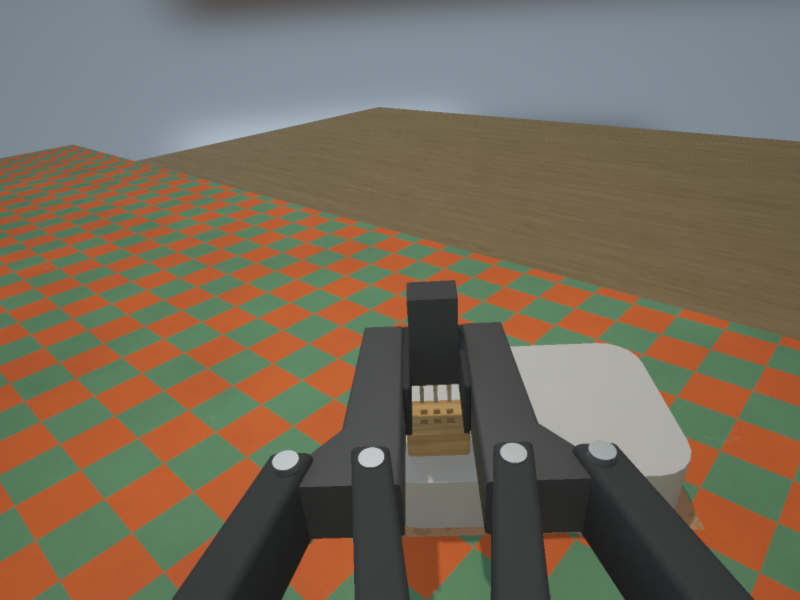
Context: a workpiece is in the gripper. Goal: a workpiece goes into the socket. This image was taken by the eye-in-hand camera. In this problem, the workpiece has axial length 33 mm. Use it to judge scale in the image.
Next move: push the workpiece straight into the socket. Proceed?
No. Move the workpiece 0.8 mm away from the camera. Then guide it straight in.
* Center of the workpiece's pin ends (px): [435, 397]
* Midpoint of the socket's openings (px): [437, 415]
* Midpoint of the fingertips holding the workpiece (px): [433, 347]
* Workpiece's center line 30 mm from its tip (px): [431, 298]
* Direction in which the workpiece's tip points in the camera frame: [0.06, 0.85, 0.52]
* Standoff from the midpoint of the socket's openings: 7.4 mm
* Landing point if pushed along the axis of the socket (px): [436, 418]
